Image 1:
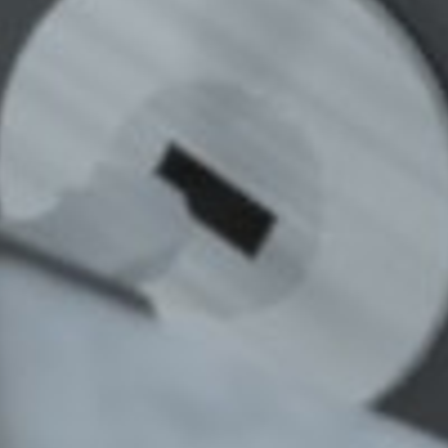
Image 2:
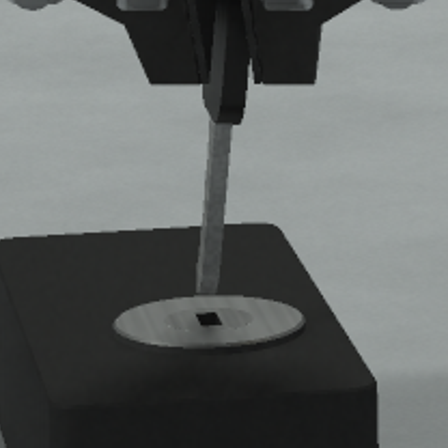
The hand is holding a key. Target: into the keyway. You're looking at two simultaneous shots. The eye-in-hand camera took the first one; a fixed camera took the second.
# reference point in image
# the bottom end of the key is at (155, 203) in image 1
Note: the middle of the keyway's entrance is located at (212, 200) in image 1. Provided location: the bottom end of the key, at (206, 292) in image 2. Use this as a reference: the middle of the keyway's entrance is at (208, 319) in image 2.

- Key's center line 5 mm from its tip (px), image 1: (112, 222)
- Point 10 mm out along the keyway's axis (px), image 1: (116, 257)
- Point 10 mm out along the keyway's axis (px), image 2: (206, 250)
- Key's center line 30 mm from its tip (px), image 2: (224, 82)
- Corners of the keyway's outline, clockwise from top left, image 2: (194, 313), (215, 312), (222, 325), (201, 326)
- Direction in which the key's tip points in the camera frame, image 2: [-0.07, 0.97, 0.24]
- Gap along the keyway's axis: 3 mm
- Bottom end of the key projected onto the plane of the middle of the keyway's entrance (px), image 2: (206, 316)
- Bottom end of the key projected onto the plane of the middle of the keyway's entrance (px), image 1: (187, 184)
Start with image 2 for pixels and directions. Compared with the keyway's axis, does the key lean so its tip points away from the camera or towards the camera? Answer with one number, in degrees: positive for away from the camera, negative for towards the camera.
-1
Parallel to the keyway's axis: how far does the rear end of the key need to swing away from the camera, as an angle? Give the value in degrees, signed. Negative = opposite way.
-1
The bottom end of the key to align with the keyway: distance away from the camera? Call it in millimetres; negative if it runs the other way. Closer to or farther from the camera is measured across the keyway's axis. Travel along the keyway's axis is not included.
-2
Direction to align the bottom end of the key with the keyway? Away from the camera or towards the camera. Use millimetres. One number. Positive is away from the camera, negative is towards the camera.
-2
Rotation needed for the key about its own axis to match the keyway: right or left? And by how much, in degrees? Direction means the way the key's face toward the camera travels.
Right, 1°
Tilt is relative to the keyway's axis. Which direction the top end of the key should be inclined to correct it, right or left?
It should be inclined to the left.
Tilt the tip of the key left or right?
Right
